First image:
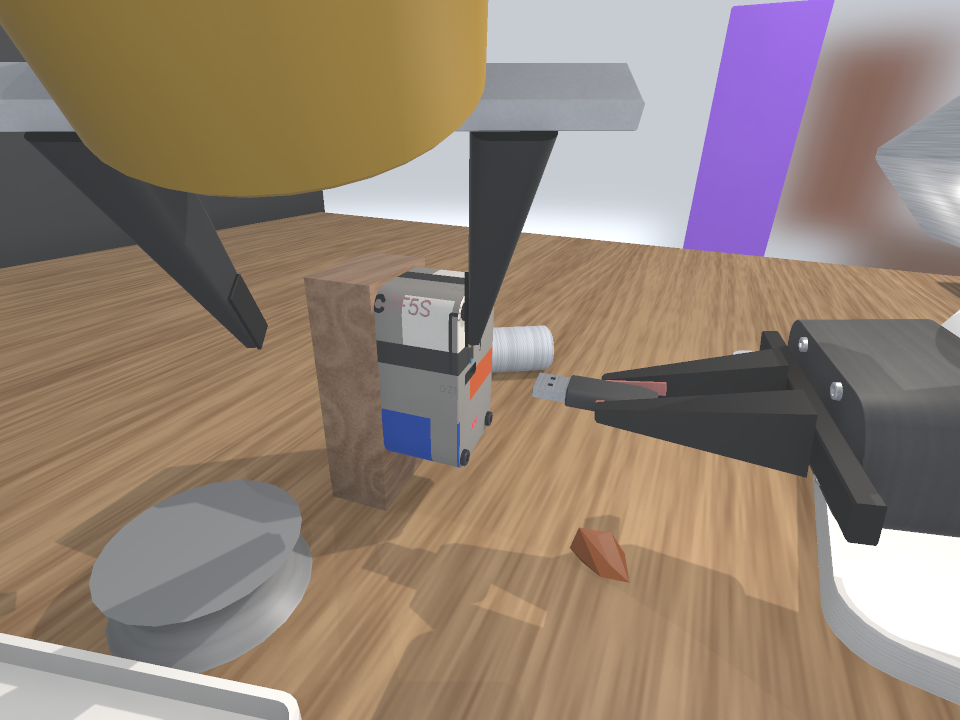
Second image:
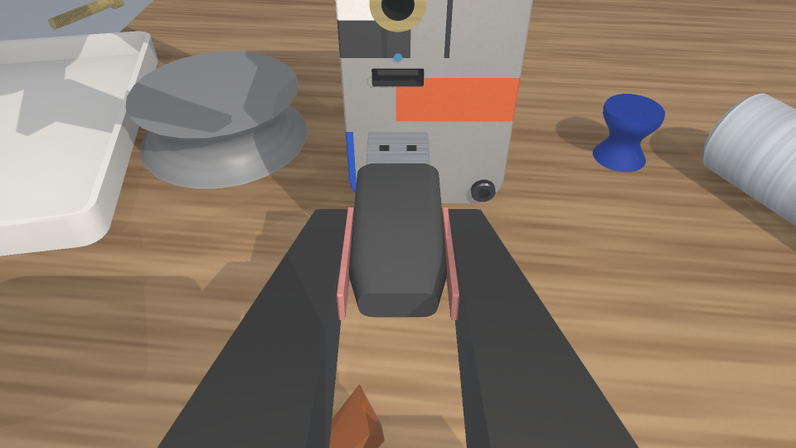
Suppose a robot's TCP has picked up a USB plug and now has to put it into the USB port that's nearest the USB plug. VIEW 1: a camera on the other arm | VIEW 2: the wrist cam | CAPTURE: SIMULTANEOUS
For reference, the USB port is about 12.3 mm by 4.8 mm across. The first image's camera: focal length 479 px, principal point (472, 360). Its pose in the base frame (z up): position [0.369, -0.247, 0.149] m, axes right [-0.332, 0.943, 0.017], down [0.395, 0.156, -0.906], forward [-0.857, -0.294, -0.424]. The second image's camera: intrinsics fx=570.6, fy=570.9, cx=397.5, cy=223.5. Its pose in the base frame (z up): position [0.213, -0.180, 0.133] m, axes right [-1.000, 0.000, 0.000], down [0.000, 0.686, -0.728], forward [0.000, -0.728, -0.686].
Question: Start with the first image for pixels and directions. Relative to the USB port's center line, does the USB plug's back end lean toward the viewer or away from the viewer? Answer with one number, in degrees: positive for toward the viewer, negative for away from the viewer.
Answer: 0
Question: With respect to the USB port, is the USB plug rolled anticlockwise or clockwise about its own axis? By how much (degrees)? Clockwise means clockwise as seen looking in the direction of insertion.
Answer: 0 degrees
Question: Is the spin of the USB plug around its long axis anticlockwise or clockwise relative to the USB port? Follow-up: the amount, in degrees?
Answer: 0 degrees
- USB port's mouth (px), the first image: (470, 373)
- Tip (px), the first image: (535, 384)
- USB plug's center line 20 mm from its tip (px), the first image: (590, 393)
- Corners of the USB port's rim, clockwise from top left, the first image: (475, 361), (475, 371), (465, 385), (465, 374)
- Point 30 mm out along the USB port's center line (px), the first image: (547, 386)
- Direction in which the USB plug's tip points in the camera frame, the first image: [-0.94, -0.16, 0.29]
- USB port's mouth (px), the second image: (397, 77)
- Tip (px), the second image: (397, 140)
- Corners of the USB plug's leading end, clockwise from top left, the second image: (368, 131), (427, 131), (427, 149), (368, 149)
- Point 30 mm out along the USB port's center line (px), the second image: (397, 153)
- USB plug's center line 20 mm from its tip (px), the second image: (397, 206)
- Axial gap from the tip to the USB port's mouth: 26 mm
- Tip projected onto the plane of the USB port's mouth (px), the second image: (397, 77)
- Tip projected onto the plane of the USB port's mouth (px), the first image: (470, 372)
